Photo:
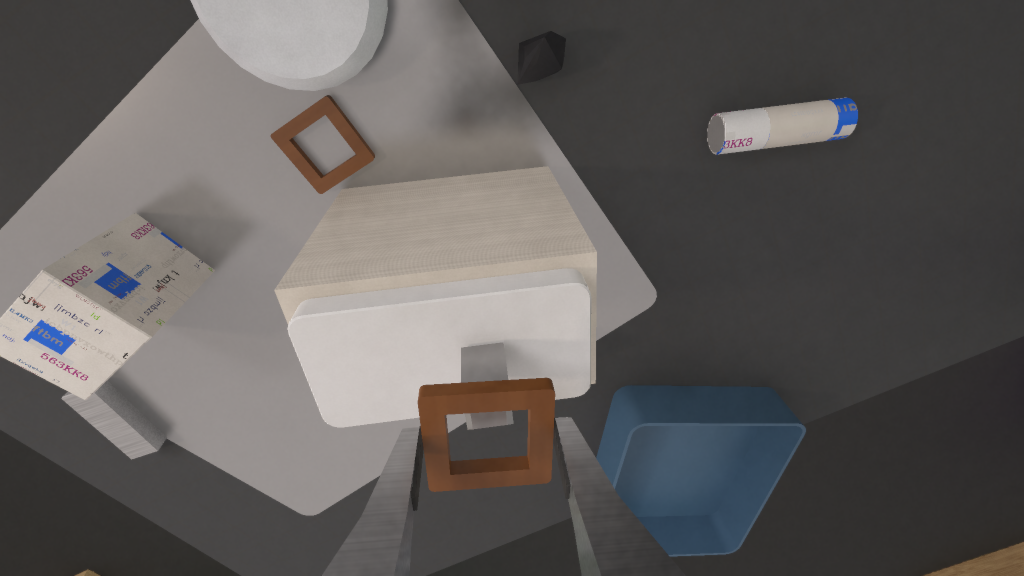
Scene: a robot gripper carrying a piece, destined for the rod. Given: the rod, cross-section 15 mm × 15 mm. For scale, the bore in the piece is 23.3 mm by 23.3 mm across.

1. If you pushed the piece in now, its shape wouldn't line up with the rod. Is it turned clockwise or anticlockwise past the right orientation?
It's turned clockwise past it.

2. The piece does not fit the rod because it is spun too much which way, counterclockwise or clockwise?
clockwise

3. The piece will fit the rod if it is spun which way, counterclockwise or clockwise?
counterclockwise

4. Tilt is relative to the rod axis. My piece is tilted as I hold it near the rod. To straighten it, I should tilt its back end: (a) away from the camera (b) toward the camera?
a

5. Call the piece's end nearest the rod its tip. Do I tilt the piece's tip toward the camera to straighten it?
Yes.

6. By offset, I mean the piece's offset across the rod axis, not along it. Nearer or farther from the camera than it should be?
nearer

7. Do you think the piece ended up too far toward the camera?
Yes
